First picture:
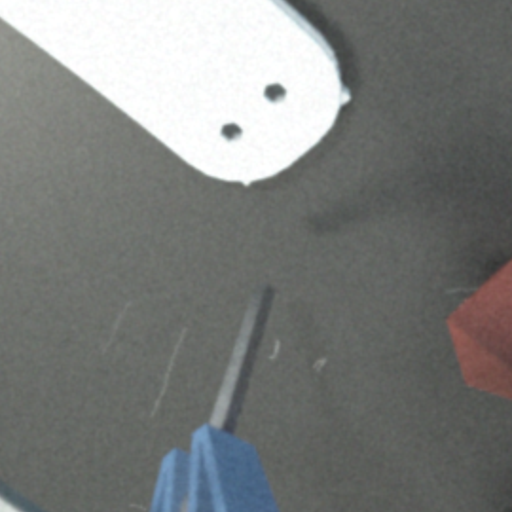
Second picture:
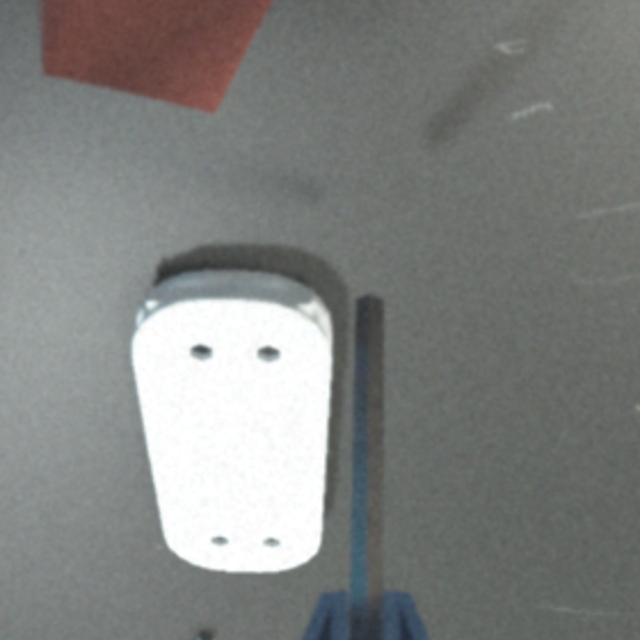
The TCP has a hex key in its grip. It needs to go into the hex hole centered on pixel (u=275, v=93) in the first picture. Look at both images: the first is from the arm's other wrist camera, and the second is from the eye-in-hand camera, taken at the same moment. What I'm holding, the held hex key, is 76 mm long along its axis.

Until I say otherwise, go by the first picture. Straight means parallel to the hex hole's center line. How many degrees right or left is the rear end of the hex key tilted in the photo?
6° left.
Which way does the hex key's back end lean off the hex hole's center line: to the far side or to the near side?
near side
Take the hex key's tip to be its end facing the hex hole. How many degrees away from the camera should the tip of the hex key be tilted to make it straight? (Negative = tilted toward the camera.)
-5°
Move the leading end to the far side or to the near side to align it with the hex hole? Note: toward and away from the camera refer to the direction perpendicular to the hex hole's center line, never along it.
near side
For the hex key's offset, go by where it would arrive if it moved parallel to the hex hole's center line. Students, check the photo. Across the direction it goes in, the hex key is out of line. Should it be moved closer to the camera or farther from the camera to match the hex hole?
Closer
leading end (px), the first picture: (264, 291)
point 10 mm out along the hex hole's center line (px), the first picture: (272, 116)
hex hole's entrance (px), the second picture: (201, 352)
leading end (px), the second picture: (369, 302)
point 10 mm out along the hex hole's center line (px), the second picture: (195, 398)
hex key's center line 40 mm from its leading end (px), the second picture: (366, 564)
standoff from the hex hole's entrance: 11.4 mm
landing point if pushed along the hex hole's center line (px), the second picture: (369, 249)
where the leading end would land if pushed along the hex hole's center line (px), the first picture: (268, 257)
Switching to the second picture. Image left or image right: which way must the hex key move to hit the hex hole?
Image left
